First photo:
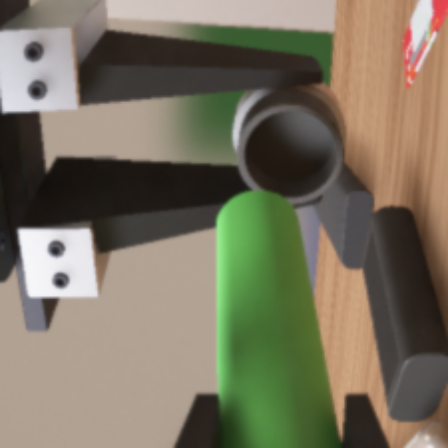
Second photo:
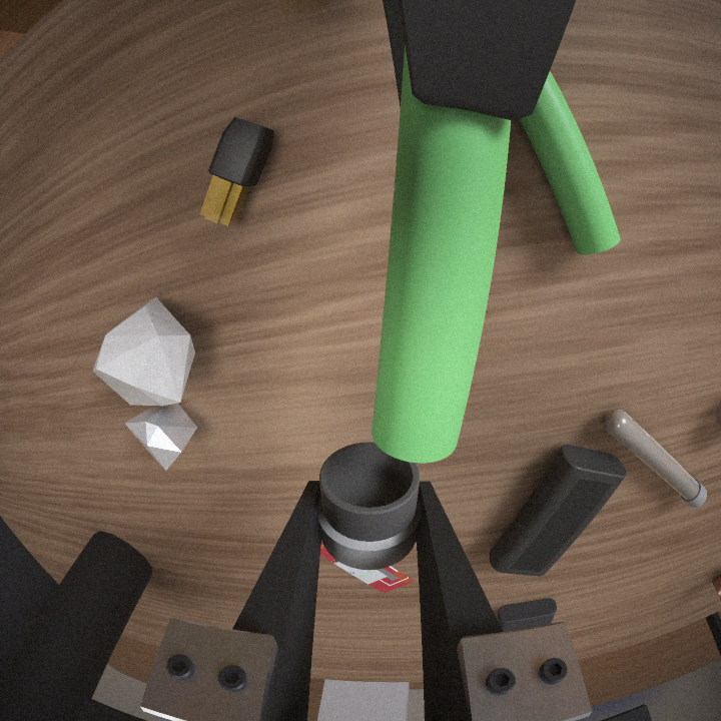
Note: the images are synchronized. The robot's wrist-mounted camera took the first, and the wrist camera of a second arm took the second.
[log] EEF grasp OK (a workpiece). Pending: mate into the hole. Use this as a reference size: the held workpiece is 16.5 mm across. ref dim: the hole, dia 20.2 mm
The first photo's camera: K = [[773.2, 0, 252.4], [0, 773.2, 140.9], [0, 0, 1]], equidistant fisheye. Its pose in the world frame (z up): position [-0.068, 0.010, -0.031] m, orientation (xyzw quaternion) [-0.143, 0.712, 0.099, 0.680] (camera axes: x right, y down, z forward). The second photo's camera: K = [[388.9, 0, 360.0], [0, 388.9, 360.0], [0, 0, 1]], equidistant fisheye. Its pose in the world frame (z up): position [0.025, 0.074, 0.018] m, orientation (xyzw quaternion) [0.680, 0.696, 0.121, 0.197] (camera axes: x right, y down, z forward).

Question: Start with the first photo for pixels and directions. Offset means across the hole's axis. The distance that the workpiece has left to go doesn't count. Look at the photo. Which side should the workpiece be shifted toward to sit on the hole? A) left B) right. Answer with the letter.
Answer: B

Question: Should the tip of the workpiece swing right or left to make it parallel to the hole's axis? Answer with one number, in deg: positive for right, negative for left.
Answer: 4

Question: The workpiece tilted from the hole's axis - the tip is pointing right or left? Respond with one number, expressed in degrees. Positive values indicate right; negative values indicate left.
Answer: -4

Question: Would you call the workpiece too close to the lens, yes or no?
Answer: No

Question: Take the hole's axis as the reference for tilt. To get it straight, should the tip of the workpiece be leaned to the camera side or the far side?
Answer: Lean it 4° to the far side.
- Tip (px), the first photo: [258, 227]
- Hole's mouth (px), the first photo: [290, 155]
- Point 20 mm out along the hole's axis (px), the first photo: [291, 192]
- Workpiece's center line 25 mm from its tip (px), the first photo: [265, 300]
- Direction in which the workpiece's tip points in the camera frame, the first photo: [-0.04, -0.40, 0.91]
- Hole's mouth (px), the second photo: [369, 473]
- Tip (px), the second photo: [414, 434]
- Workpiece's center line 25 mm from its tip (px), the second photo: [434, 309]
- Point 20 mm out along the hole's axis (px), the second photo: [370, 404]
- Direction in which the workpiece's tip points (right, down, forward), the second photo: [-0.07, 0.90, 0.43]
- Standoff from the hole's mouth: 18 mm
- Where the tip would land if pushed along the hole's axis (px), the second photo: [408, 495]
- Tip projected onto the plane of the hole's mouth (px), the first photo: [260, 191]
